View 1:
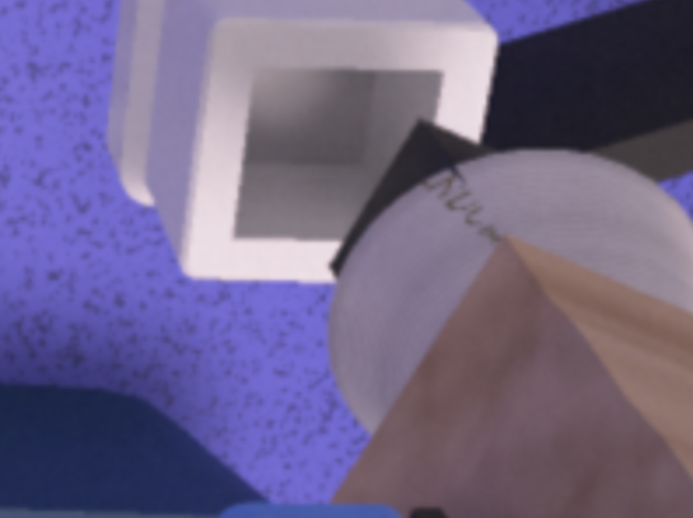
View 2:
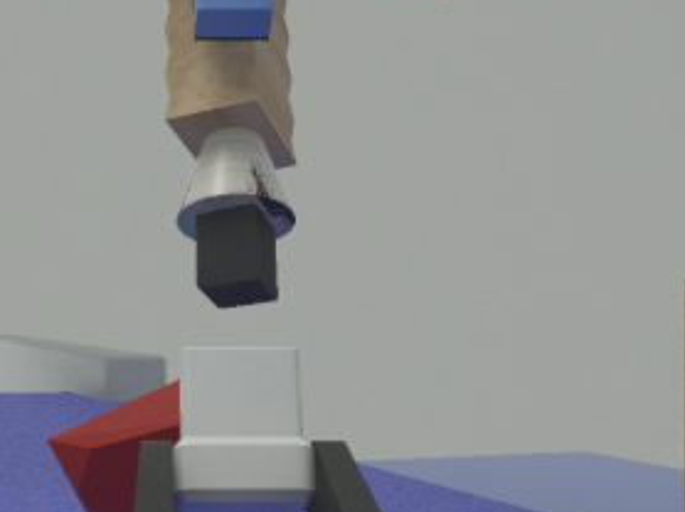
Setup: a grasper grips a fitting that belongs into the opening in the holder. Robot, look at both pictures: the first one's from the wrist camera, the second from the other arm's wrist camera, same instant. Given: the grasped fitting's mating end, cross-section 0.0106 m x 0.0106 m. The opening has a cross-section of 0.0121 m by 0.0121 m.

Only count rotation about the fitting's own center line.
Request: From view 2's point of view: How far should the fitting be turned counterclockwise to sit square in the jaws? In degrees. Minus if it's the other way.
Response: -22
